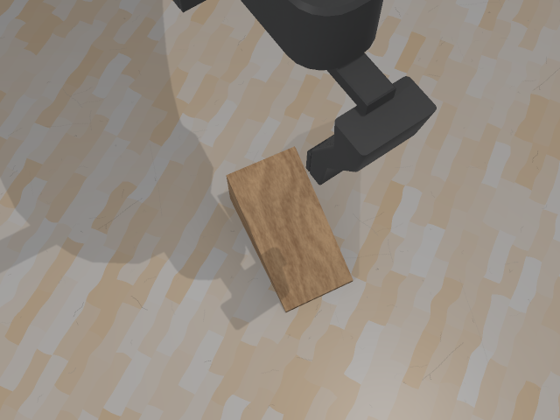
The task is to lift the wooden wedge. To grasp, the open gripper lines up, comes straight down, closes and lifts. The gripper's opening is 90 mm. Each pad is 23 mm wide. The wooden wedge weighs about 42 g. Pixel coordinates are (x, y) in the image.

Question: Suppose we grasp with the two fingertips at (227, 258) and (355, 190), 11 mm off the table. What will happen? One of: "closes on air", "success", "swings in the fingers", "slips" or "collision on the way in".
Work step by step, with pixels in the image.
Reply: Way in: clear.
The fingers overlap it by 15 mm from their tips.
Width at the pads: 44 mm
Once gripped, the pads press on it head-on.
Weight: about 42 g
Center of mass: (282, 216), 7 mm horizontally from the middle of where it's gripped
The pads can hold that.
Answer: success
